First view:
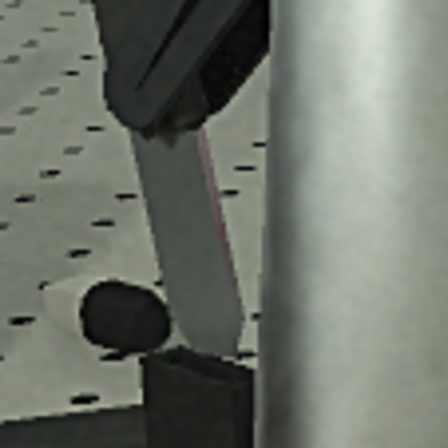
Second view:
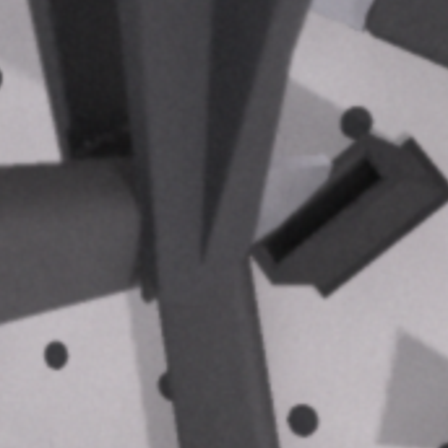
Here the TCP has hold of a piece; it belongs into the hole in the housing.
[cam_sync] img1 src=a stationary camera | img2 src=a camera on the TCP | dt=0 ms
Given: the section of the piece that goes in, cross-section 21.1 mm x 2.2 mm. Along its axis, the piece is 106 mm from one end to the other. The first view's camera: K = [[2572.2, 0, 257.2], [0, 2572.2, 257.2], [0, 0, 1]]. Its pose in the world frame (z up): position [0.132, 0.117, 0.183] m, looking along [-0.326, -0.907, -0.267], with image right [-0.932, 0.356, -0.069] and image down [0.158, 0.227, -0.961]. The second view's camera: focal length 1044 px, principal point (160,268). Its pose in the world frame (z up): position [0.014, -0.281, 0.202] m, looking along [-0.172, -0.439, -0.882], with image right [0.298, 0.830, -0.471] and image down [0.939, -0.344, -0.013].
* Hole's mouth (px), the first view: (206,366)
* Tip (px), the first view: (215,354)
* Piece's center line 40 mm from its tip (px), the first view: (172,157)
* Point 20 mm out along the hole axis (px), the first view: (198,267)
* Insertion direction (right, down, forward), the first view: [0.07, 0.96, 0.27]
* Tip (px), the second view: (302,199)
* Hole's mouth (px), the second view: (318,210)
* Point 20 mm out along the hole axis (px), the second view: (274,202)
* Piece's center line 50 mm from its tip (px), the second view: (158,223)
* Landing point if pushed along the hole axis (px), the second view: (305,199)
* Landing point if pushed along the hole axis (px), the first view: (215,361)
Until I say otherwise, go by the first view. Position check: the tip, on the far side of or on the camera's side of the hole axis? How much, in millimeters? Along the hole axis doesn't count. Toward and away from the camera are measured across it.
Far side, 2.3 mm
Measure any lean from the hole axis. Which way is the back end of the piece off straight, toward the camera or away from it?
Away from the camera, by 2°.
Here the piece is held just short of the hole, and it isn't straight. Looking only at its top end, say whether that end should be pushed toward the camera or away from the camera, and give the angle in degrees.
Toward the camera, 2°
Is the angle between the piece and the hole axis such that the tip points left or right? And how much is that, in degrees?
Right, 8°
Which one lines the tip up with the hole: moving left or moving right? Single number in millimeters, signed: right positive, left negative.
-2.0
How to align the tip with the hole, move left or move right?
Left
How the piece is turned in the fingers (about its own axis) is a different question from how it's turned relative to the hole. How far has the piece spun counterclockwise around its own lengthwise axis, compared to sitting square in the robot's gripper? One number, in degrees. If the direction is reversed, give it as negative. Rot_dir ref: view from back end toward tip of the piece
-8
